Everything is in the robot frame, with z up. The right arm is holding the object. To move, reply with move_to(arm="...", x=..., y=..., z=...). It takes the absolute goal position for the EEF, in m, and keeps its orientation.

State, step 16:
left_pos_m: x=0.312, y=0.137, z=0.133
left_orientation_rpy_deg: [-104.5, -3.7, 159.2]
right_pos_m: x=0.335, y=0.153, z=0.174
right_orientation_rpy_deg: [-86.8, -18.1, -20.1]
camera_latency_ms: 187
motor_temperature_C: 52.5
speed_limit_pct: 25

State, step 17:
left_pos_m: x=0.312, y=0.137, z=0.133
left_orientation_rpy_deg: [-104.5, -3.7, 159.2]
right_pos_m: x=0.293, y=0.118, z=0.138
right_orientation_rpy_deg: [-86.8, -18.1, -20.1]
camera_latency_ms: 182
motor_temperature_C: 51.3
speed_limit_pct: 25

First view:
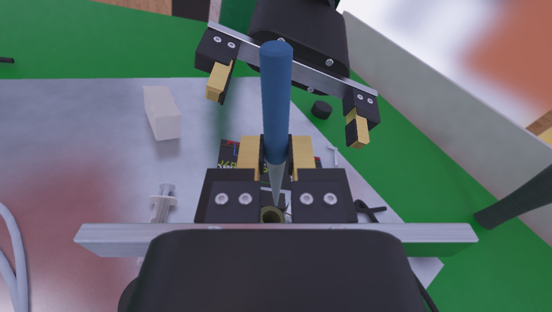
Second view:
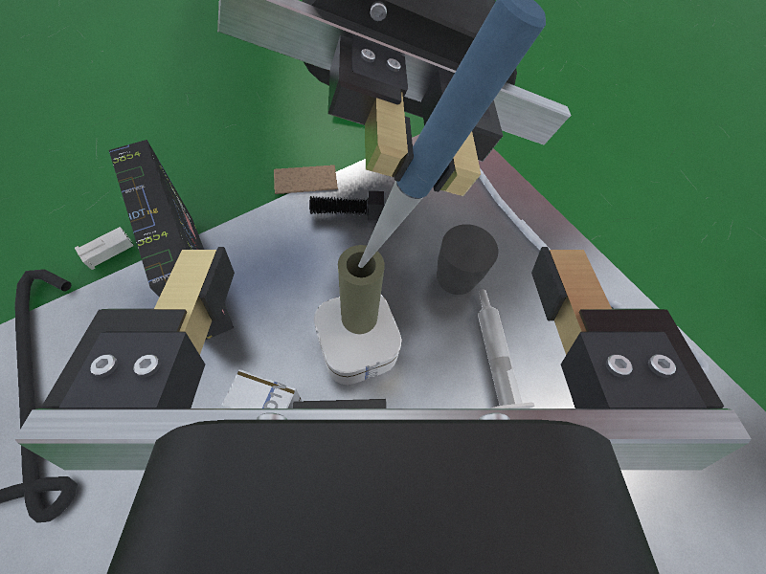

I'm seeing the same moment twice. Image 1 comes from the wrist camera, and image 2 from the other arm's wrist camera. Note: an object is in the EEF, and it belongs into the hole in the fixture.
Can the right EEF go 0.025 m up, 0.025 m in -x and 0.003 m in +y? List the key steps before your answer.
Now at x=0.293, y=0.118, z=0.138
Move by x=-0.025, y=0.003, z=0.025
x: 0.293 - 0.025 = 0.268
y: 0.118 + 0.003 = 0.121
z: 0.138 + 0.025 = 0.163
Answer: move_to(arm="right", x=0.268, y=0.121, z=0.163)
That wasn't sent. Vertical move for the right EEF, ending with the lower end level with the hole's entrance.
move_to(arm="right", x=0.293, y=0.118, z=0.130)
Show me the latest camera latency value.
182 ms
